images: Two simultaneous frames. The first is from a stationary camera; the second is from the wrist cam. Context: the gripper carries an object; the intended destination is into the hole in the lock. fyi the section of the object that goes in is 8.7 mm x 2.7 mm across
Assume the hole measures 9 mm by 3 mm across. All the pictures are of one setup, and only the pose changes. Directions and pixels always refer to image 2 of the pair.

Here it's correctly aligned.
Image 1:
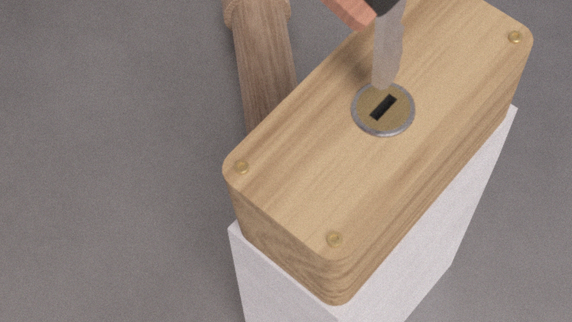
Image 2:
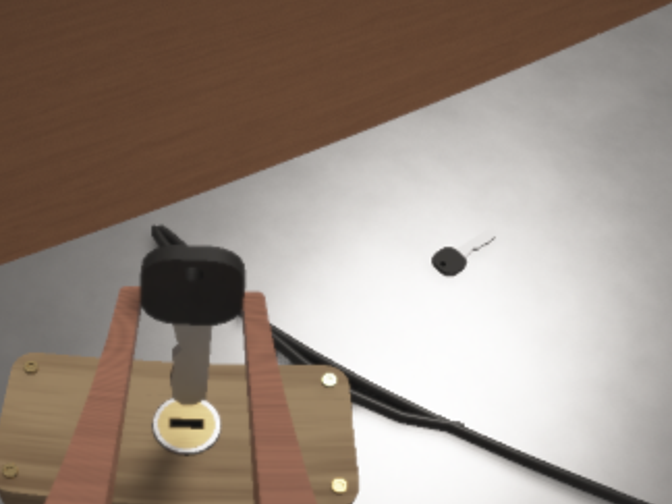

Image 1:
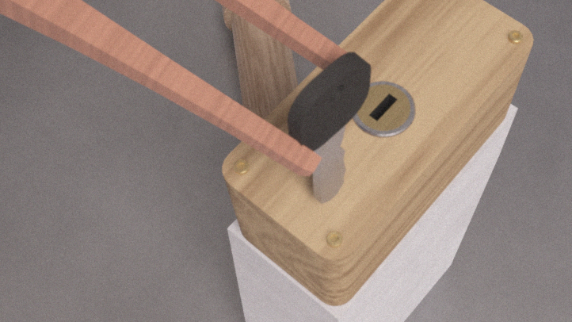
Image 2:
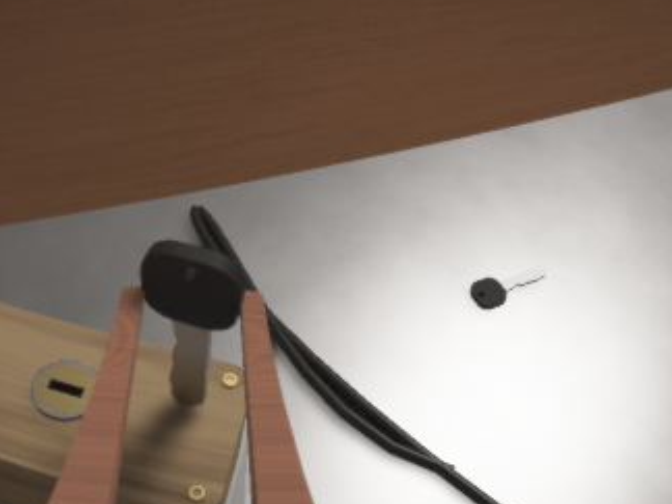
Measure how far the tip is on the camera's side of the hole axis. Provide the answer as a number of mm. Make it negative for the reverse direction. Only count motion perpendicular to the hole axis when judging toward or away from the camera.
6.2
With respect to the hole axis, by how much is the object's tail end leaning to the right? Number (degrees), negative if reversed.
0
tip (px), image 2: (187, 400)
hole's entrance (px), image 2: (65, 388)
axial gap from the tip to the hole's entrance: 0.2 mm

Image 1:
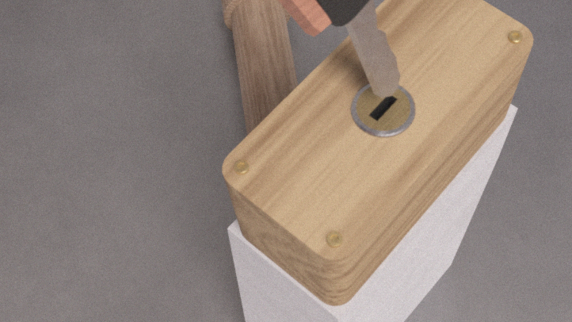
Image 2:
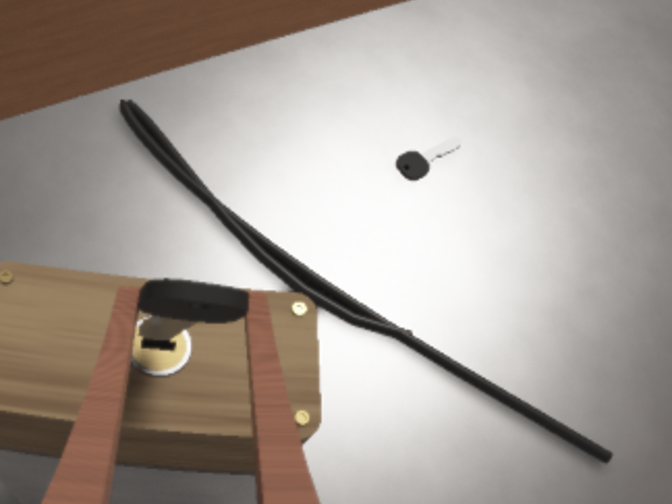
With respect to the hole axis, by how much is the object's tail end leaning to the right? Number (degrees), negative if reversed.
9
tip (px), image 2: (151, 334)
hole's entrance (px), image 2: (158, 344)
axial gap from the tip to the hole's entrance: 5.9 mm

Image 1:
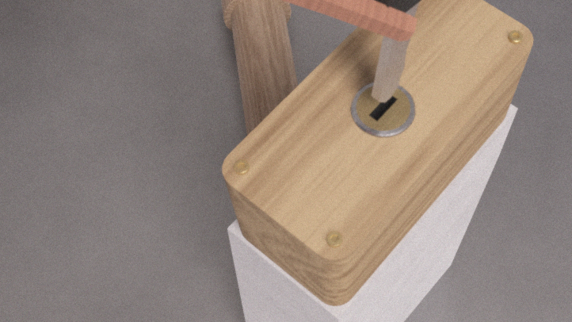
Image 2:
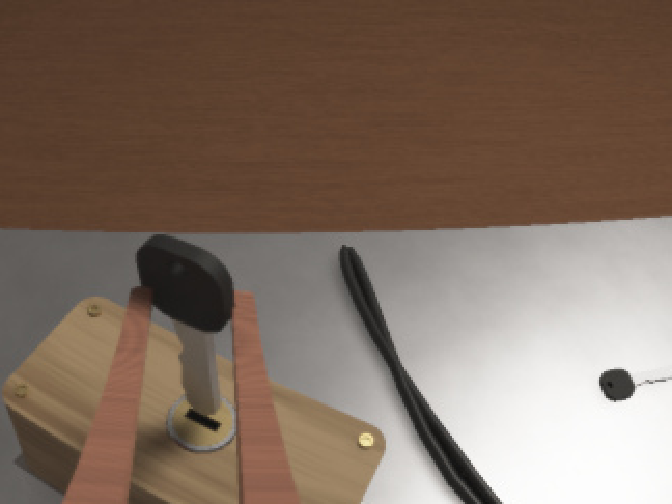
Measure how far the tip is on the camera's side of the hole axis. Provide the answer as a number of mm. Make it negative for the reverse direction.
0.0
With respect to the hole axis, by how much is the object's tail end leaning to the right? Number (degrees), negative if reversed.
-7
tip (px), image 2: (203, 409)
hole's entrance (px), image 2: (202, 420)
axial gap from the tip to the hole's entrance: 5.3 mm

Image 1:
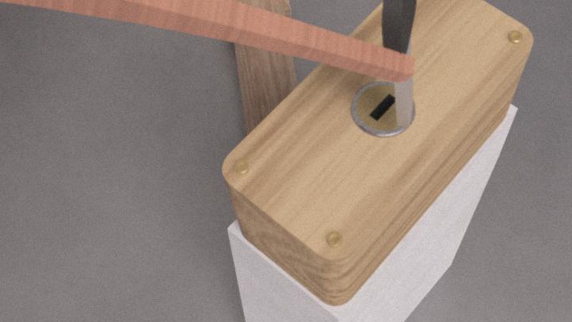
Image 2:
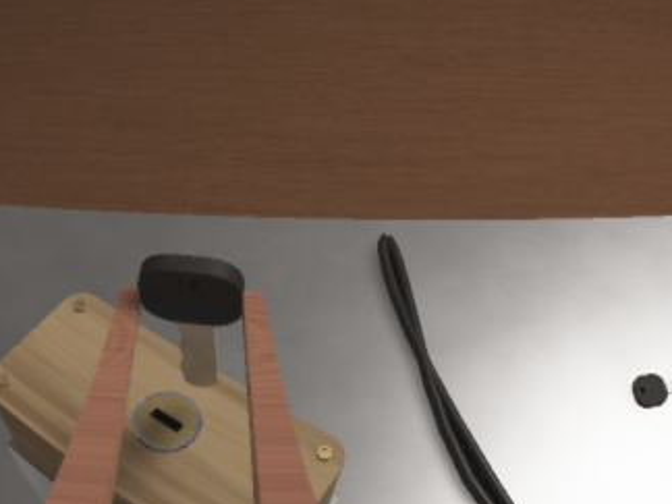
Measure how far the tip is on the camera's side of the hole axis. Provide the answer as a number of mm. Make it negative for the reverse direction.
-4.5
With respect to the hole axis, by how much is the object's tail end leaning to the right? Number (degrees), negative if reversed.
-1
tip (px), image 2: (200, 382)
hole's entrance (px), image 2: (166, 420)
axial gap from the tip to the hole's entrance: 10.2 mm

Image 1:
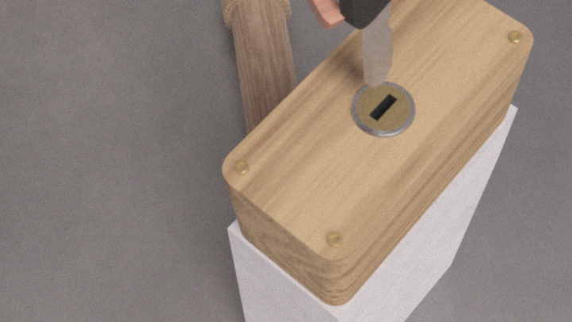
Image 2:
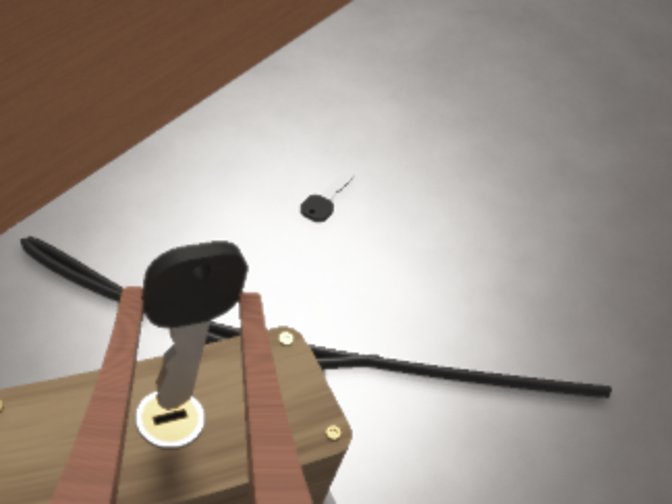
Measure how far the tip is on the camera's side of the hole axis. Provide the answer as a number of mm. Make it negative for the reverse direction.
2.5
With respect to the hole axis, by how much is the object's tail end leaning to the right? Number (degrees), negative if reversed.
6
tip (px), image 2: (170, 405)
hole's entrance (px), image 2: (170, 417)
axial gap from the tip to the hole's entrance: 10.7 mm
